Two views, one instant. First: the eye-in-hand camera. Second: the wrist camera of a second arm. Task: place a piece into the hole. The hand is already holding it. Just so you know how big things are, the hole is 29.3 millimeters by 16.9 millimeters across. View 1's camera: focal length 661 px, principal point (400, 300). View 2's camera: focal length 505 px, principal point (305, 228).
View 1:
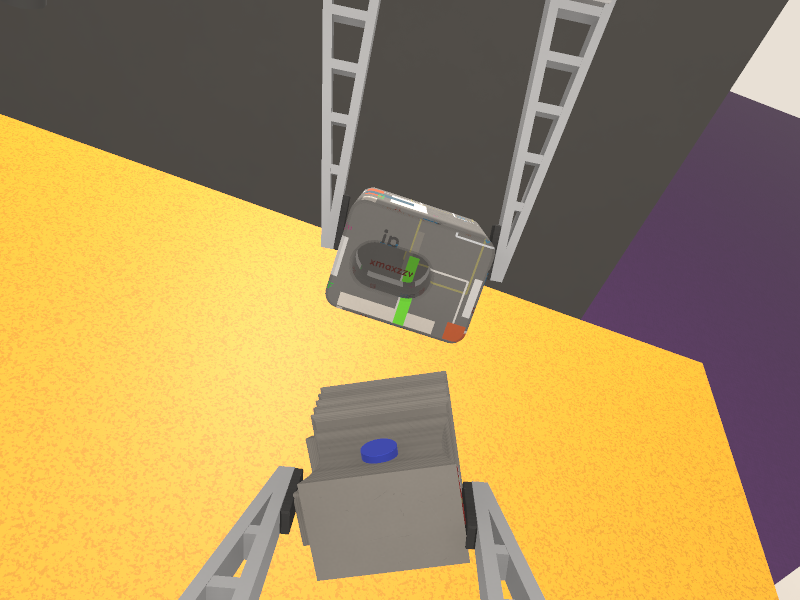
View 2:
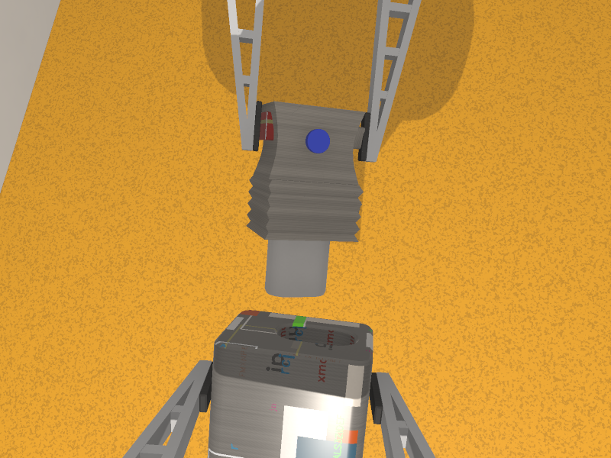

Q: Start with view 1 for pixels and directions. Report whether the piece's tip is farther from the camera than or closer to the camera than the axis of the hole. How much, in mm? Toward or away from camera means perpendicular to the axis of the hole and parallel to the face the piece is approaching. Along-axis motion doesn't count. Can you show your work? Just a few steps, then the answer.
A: View 1: tip at (393, 397), hole at (391, 271)
View 2: tip at (295, 292), hole at (316, 333)
Let g be the gap along the axis, d the offset away from view 1's camera, and s the offset to the right in view 1
s ≈ 4.7 mm
In view 1 it looks 46.5 mm out along the axis: 0.21 g + 0.98 d - 0.05 s = 46.5
In view 2 it looks 17.6 mm out along the axis: 0.94 g + 0.34 d - 0.05 s = 17.6
Solving: g = 1.9 mm, d = 47.3 mm
Answer: Farther, 47.3 mm

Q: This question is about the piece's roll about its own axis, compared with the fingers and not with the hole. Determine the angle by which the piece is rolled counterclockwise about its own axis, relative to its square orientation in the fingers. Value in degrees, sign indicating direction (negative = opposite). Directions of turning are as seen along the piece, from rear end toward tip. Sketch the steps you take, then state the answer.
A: Across its tip, its midline runs from (358, 401) to (428, 392)
Square in the fingers, that would run from (357, 394) to (428, 399)
So it's rolled about 13° counterclockwise
Answer: 13

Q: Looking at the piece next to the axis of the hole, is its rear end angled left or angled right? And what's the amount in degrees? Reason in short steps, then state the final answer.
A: Tip at (393, 397)
50 mm back along its center line: (388, 461)
If it were straight, that would be at (388, 461)
The difference has a component of 0.0 px left
At about 3.32 px/mm, that's 0.0 / 3.32 = 0.0 mm
Its rear end leans asin(0.0 / 50) = 0° that way
Answer: 0°

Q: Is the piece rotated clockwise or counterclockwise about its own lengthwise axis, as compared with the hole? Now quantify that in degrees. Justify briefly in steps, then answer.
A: Across its tip, its midline runs from (358, 401) to (428, 392)
Matched to the hole, that would run from (359, 386) to (426, 407)
So it's rolled about 27° counterclockwise
Answer: Counterclockwise, 27°
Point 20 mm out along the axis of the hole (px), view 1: (389, 283)
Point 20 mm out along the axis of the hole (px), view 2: (321, 280)
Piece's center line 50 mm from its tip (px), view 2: (304, 183)
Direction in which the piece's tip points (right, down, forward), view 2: [-0.08, 0.99, 0.14]
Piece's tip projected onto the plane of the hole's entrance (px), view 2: (294, 296)
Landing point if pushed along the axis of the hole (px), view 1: (393, 394)
